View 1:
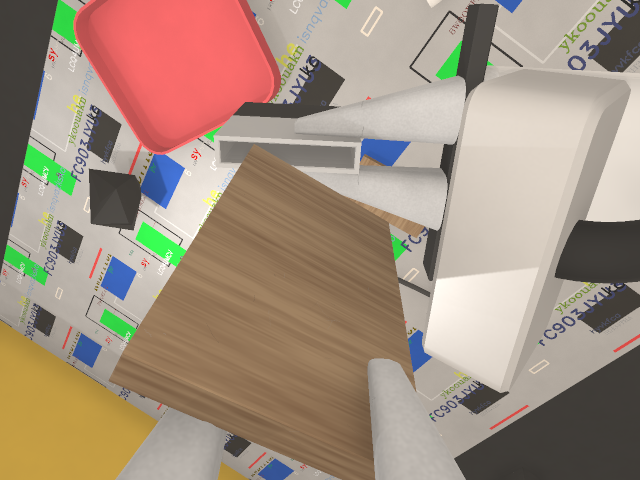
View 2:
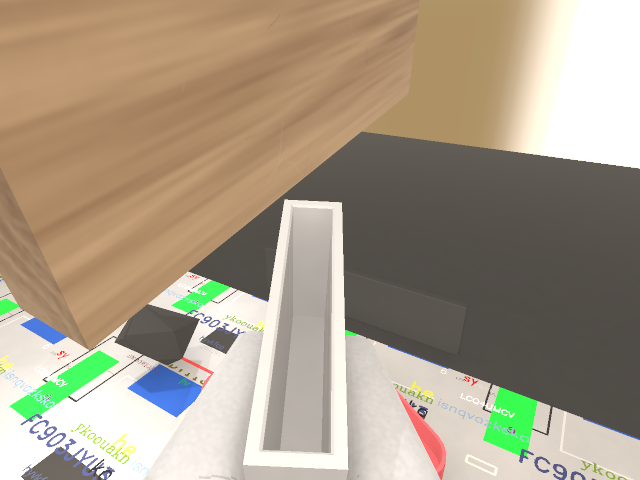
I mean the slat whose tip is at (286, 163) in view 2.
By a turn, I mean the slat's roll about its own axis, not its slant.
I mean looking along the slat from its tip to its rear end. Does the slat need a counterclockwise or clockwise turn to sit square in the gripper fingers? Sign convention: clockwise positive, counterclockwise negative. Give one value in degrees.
28
